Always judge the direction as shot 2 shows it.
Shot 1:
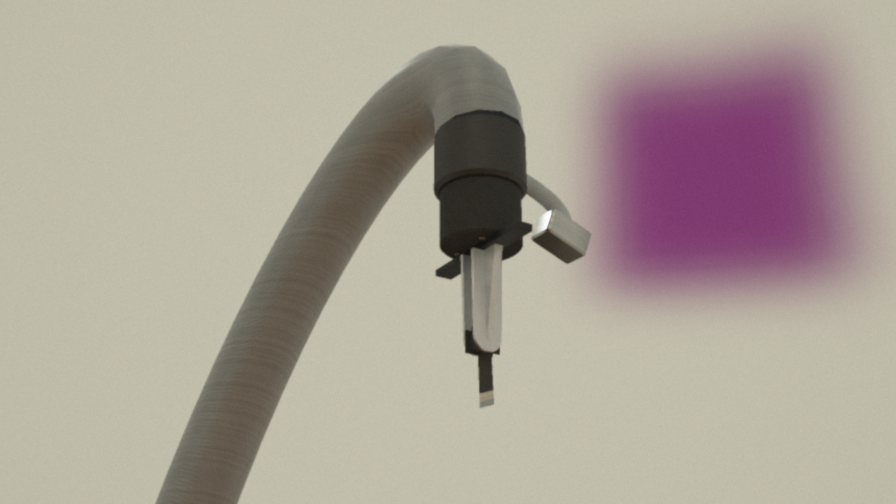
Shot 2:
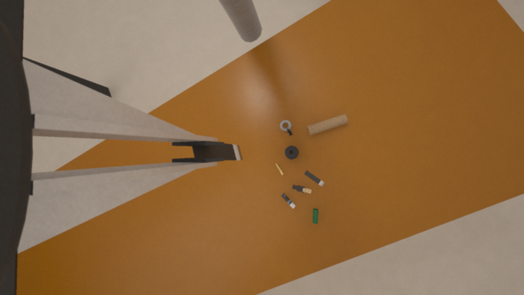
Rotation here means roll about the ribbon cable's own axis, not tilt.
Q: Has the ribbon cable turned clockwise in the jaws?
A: No
